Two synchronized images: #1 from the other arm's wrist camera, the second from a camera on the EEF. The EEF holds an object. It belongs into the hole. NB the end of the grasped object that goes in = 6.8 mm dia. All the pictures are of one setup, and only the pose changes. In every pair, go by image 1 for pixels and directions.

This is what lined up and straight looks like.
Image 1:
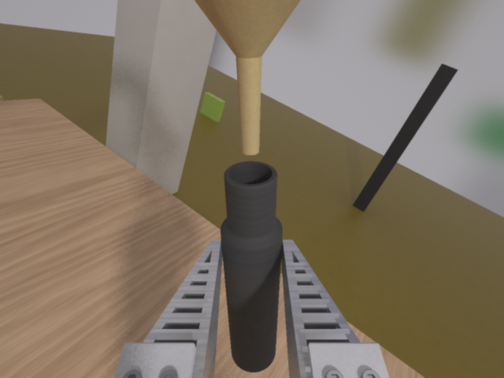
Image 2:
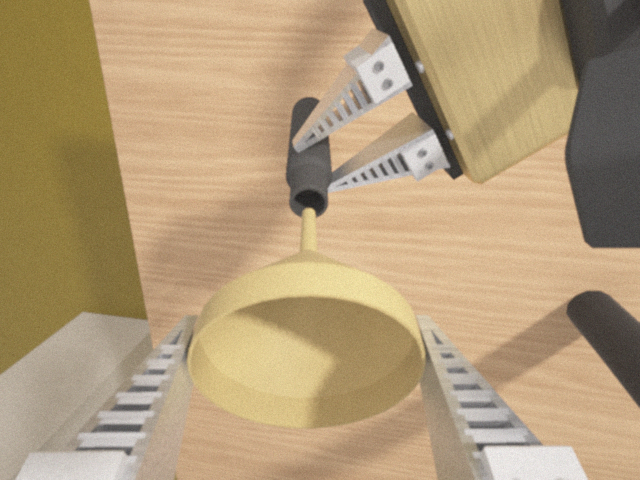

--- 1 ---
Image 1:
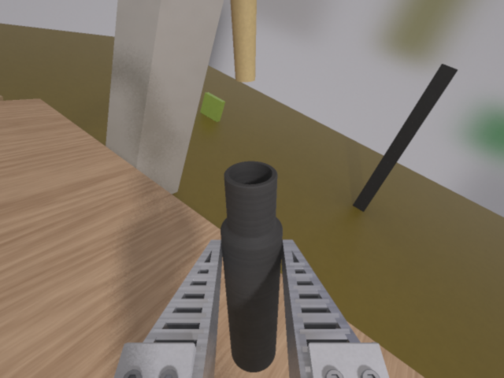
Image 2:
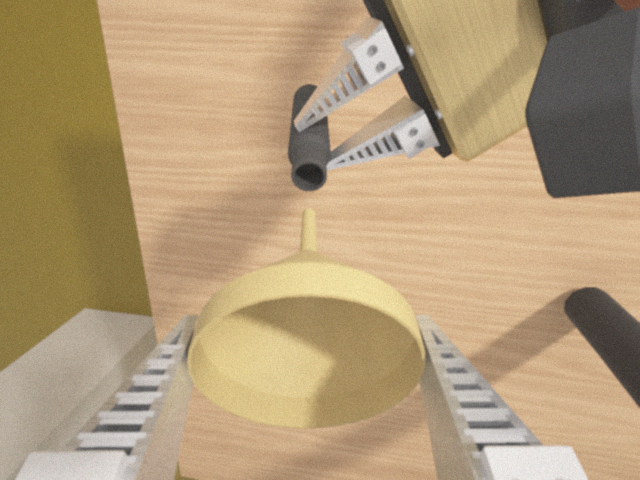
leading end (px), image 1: [245, 79]
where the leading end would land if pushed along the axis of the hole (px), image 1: [247, 171]

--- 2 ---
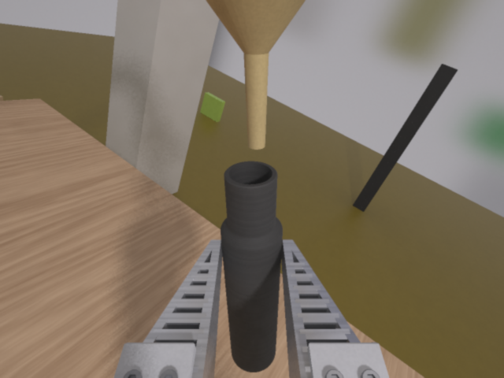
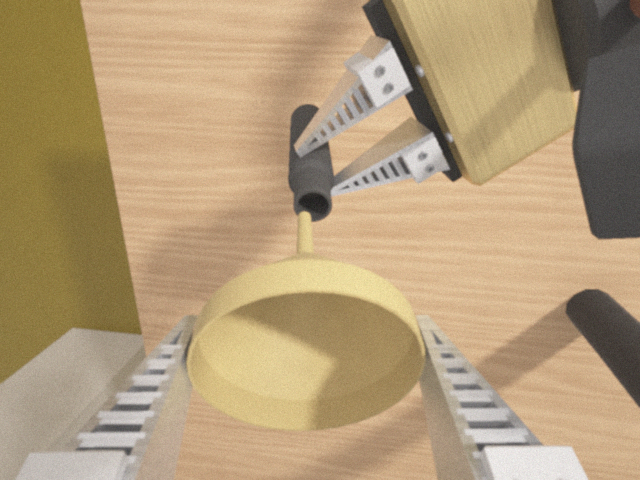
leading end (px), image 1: [256, 145]
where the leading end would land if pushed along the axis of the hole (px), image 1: [256, 167]

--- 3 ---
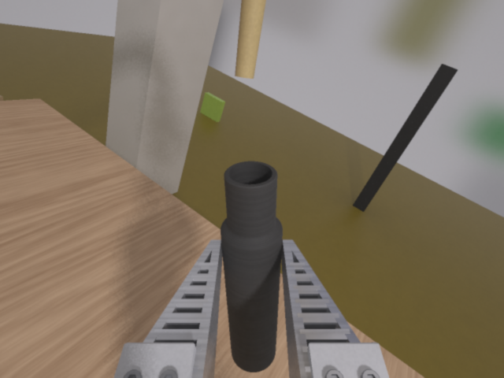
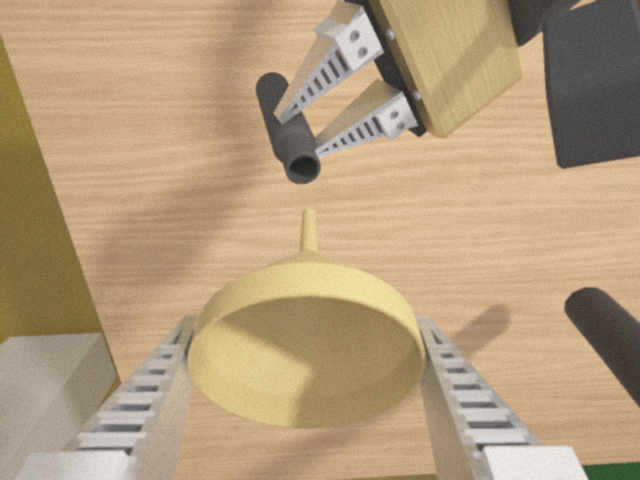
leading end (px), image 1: [244, 77]
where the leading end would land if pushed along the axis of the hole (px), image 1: [246, 165]
